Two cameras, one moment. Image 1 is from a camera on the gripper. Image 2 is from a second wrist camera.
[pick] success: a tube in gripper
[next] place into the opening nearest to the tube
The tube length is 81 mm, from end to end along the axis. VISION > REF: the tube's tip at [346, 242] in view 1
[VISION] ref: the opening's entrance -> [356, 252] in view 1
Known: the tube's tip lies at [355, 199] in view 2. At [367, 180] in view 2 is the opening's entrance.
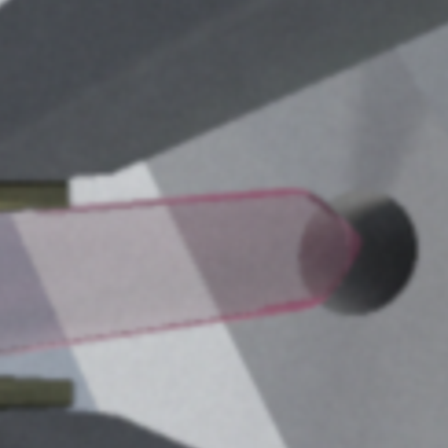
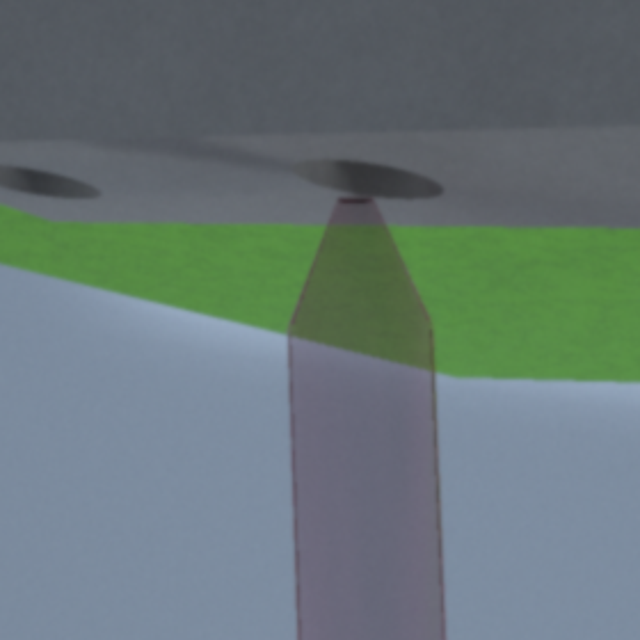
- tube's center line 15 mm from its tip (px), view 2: [364, 425]
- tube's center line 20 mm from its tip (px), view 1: [204, 259]
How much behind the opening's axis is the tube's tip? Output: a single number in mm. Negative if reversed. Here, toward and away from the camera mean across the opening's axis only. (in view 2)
0.2
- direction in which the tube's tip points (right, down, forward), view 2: [-0.04, -0.99, 0.10]
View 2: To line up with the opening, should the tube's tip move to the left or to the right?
right
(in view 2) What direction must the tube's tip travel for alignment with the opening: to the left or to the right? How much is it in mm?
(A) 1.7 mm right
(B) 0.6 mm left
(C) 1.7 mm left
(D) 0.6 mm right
D
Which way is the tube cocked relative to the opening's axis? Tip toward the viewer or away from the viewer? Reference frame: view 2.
away
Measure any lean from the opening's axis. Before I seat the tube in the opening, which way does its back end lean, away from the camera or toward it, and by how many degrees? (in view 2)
Toward the camera, by 3 degrees.
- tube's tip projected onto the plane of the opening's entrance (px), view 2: [358, 179]
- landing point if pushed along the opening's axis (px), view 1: [356, 244]
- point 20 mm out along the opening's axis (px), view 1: [207, 221]
